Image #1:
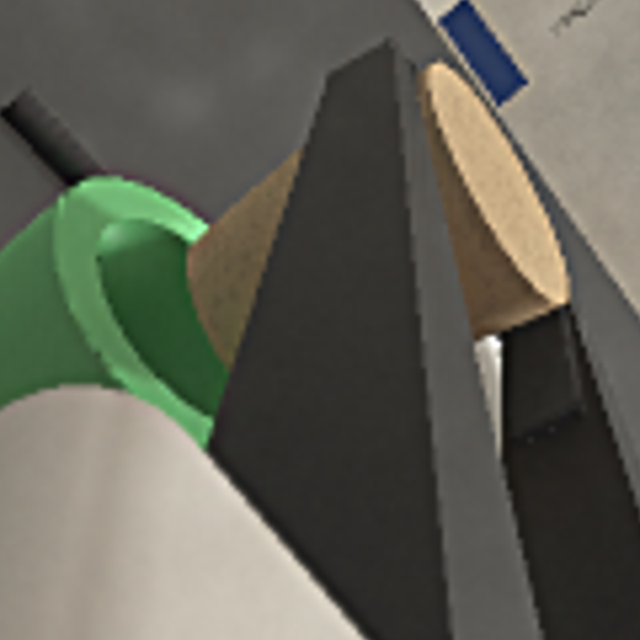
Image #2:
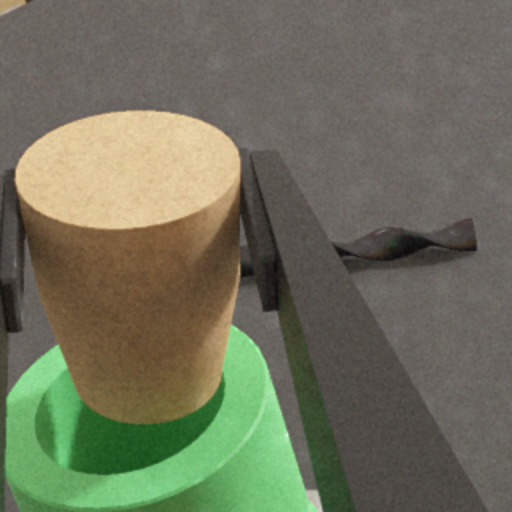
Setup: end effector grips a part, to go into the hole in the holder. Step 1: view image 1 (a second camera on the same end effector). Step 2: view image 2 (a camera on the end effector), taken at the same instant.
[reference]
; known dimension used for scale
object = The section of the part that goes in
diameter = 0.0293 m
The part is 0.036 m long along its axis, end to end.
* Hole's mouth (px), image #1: (190, 319)
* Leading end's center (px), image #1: (240, 319)
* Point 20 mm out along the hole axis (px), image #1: (308, 221)
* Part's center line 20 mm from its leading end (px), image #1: (380, 244)
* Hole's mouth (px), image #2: (128, 401)
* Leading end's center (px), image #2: (147, 373)
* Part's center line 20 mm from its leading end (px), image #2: (136, 262)
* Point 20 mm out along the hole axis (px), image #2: (90, 296)
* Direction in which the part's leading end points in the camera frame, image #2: [0.12, 0.90, 0.42]
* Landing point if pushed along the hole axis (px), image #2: (154, 395)
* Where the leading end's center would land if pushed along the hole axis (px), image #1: (215, 339)
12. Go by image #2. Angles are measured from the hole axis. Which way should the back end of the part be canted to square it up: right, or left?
It should be canted left.
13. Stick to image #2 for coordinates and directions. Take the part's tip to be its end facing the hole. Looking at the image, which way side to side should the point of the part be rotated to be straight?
Right
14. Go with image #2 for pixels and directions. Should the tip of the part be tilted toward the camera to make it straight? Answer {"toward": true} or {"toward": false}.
{"toward": true}
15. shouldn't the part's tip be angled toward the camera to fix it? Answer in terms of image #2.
yes
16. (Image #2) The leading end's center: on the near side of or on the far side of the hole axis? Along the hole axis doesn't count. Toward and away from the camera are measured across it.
Near side
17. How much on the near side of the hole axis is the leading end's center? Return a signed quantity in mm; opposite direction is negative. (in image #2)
0.8
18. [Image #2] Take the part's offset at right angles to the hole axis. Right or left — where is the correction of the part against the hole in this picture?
Left
